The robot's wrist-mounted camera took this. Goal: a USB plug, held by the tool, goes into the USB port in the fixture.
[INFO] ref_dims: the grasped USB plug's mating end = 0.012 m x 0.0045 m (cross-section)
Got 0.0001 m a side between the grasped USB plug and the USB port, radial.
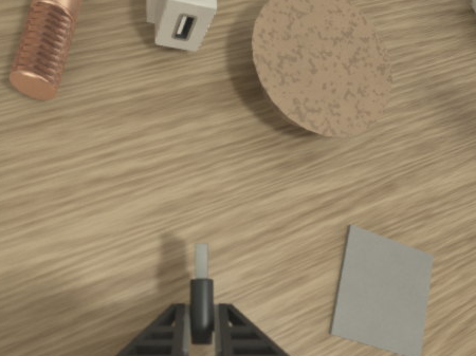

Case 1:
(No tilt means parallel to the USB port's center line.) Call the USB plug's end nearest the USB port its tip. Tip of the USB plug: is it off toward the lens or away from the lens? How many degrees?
Toward the lens, 2°
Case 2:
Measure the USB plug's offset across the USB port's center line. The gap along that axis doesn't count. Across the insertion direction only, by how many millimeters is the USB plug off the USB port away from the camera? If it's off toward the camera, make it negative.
+1.4 mm
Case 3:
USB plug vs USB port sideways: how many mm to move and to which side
5.5 mm, left
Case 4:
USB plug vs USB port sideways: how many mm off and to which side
5.5 mm, right
